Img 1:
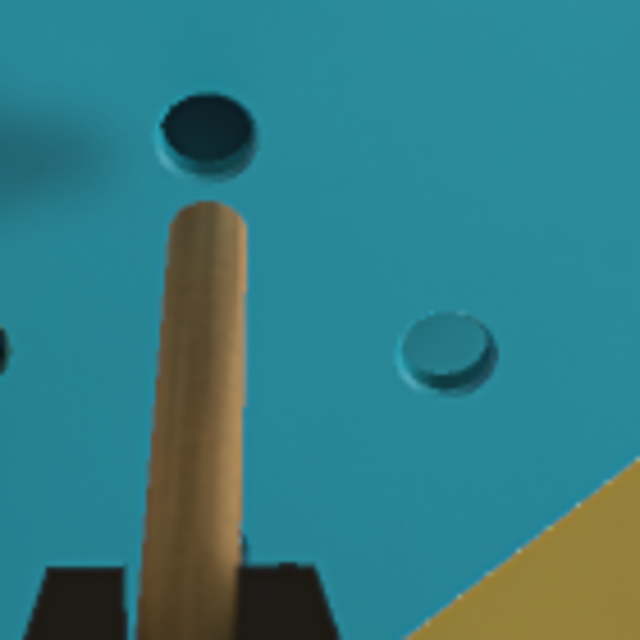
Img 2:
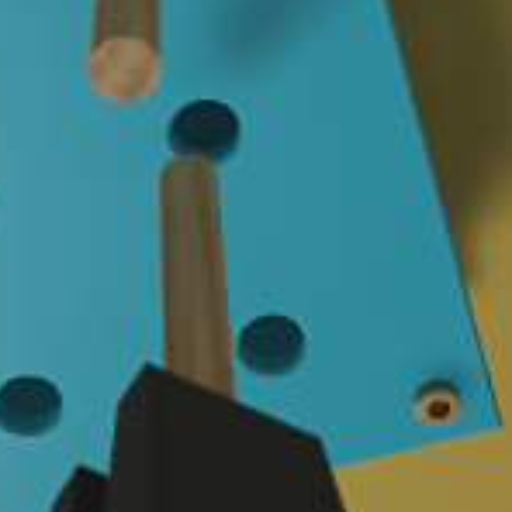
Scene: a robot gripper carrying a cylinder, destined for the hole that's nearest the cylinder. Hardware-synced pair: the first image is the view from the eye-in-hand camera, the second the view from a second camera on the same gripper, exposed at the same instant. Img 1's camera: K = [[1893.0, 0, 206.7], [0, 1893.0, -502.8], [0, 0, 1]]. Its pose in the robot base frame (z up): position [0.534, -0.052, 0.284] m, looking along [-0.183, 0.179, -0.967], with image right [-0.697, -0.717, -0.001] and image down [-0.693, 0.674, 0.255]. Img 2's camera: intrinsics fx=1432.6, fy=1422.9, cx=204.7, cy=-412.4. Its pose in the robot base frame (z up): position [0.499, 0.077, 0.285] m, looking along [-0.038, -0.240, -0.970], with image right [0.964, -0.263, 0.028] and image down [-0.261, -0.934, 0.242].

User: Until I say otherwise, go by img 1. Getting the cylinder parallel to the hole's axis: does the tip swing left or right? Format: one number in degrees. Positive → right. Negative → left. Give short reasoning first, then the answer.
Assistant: Tip at (207, 235)
20 mm back along its center line: (195, 470)
If it were straight, that would be at (207, 471)
The difference has a component of 12.0 px left
At about 18.72 px/mm, that's 12.0 / 18.72 = 0.6 mm
Its tail end leans asin(0.6 / 20) = 2° that way, so its tip points right
Answer: -2
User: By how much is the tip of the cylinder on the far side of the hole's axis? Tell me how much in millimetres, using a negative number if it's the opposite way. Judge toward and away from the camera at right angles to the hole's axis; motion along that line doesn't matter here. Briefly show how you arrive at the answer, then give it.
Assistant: Img 1: tip at (207, 235), hole at (206, 138)
Img 2: tip at (188, 179), hole at (205, 132)
Let g be the gap along the axis, d the offset away from img 1's camera, and s the offset to the right in img 1
s ≈ 0.1 mm
In img 1 it looks 5.8 mm out along the axis: 0.55 g + 0.83 d = 5.8
In img 2 it looks 3.7 mm out along the axis: 0.57 g - 0.43 d + 0.7 s = 3.7
Solving: g = 7.8 mm, d = 1.8 mm
Answer: 1.8
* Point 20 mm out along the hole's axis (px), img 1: (206, 342)
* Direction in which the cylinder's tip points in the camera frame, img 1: [0.03, -0.25, 0.97]
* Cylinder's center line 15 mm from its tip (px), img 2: (195, 303)
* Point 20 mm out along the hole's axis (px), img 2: (213, 291)
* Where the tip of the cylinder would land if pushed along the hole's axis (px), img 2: (186, 124)
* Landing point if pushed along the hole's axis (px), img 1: (207, 163)
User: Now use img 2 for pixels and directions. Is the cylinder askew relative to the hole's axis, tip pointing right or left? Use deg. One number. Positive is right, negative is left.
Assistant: -1
